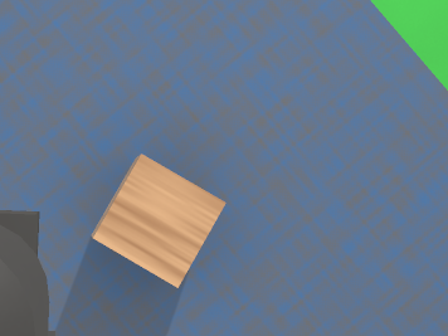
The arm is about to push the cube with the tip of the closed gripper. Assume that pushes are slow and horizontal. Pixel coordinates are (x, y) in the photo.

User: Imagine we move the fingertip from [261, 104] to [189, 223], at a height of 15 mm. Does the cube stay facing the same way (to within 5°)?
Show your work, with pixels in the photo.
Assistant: In the photo, it goes mostly down.
The center of mass is at [155, 219].
The push's line passes right of the center of mass.
Pushing down, right of the center of mass, turns it clockwise.
Answer: No.
